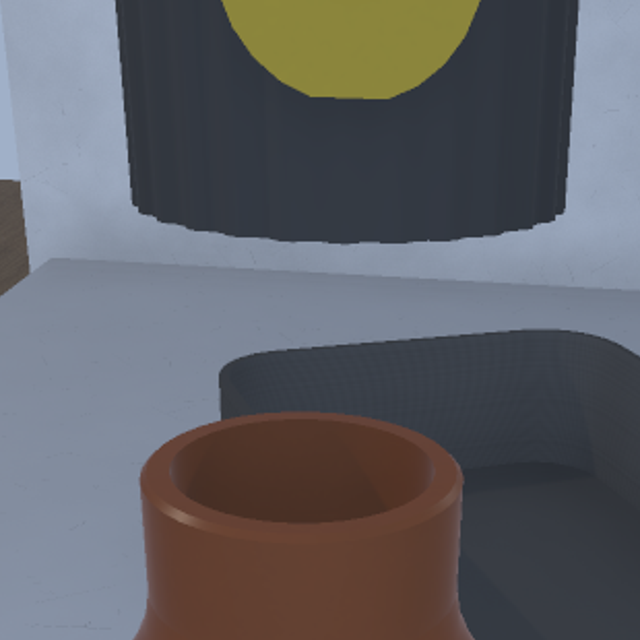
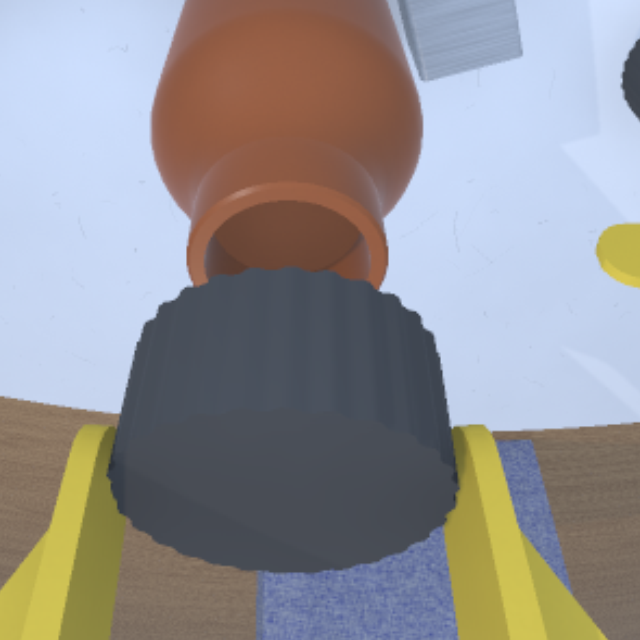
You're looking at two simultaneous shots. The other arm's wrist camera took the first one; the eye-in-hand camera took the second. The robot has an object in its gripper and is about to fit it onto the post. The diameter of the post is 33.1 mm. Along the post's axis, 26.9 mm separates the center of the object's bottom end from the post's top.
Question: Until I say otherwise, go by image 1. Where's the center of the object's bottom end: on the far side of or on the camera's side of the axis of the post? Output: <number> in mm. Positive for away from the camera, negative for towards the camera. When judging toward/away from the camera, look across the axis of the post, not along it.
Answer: 0

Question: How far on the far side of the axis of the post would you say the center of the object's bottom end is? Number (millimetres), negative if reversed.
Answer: 0

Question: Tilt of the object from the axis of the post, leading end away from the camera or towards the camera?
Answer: towards

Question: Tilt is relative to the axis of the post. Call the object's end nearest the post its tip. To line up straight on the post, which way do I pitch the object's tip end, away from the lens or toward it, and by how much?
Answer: Away from the lens, 1.8°

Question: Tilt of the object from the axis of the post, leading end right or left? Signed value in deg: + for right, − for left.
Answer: 0.9

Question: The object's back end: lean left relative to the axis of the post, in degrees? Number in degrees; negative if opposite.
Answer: 0.9

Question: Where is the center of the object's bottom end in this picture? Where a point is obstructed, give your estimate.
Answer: (351, 199)

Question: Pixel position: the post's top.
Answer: (303, 466)

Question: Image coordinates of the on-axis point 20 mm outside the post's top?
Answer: (301, 272)

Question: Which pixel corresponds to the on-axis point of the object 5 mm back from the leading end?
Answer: (350, 143)

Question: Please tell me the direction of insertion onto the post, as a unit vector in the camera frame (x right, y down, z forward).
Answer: [-0.04, 0.88, 0.48]

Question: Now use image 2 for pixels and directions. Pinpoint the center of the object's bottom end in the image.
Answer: (287, 375)

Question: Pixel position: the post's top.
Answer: (287, 266)

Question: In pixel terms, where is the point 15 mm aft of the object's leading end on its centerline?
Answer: (283, 471)

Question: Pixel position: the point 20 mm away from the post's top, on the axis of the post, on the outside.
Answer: (288, 359)

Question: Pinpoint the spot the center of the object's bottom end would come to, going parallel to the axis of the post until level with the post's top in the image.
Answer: (286, 245)

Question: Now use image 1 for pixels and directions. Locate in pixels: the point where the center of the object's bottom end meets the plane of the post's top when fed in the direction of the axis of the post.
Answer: (348, 466)
